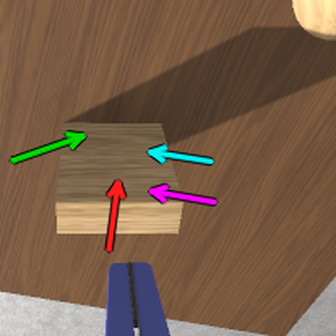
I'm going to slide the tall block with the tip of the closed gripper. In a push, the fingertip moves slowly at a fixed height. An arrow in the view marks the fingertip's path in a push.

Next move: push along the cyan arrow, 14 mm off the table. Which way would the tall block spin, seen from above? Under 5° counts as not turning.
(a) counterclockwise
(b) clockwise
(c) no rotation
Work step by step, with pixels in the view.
The push goes from (211, 161) to (151, 152).
In the view, it goes mostly left.
The center of mass is at (114, 172). Projected to the push's height, it's at (112, 147).
The push's line passes through the center of mass.
Pushing left, through the center of mass, slides it with almost no turn.
Answer: c
